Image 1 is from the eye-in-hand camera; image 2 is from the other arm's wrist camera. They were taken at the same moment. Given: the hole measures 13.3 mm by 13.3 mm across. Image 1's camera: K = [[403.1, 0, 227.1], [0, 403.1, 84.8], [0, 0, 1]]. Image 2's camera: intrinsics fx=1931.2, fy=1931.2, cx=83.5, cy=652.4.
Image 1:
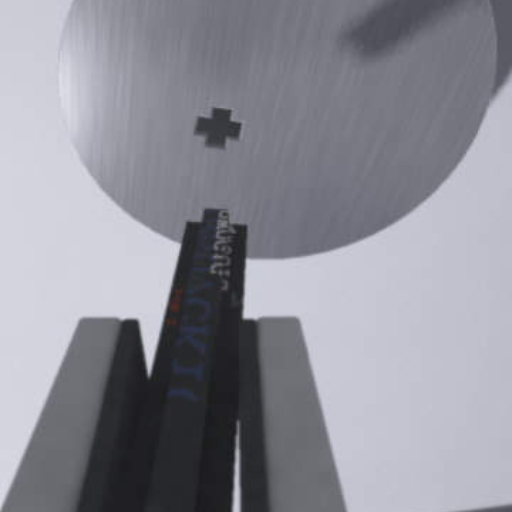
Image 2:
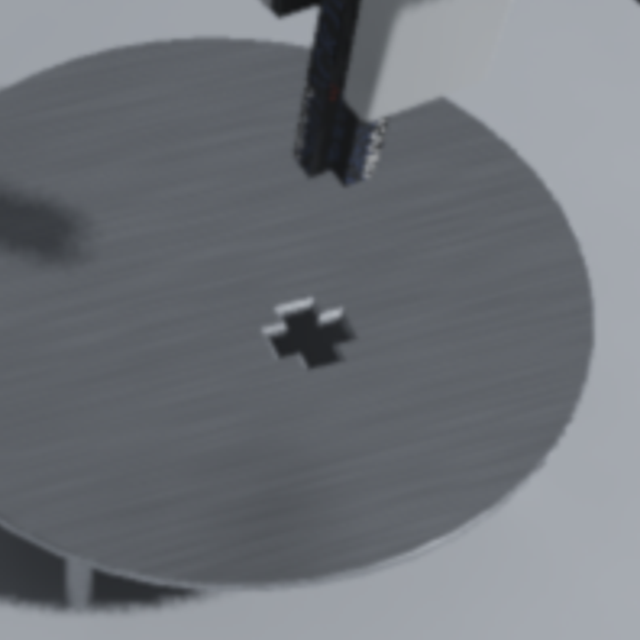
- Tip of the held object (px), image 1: (217, 232)
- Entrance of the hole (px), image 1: (219, 128)
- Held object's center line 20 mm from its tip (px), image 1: (203, 324)
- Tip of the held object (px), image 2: (336, 152)
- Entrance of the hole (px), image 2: (309, 334)
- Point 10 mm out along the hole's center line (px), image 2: (316, 292)
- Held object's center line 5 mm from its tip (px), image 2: (341, 129)
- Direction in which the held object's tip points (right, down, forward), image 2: [-0.03, 0.46, 0.89]
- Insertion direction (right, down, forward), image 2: [0.00, 0.53, 0.85]
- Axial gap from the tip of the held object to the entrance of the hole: 40.2 mm
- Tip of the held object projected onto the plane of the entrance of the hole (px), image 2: (309, 333)
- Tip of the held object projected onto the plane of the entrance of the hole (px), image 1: (219, 128)
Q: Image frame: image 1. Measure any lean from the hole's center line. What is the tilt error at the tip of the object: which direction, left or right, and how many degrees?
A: Right, 5°
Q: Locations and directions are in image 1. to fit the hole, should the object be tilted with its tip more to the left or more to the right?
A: left
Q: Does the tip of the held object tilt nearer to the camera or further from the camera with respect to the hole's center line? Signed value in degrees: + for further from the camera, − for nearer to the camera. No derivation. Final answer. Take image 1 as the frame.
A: 1
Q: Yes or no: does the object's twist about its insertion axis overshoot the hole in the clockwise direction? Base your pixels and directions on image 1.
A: No
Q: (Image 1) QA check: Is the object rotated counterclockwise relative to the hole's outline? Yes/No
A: Yes
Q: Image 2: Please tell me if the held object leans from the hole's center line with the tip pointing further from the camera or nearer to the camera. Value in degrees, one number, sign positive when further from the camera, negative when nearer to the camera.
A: 5
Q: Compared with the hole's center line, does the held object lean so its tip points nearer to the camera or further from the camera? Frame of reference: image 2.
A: Further
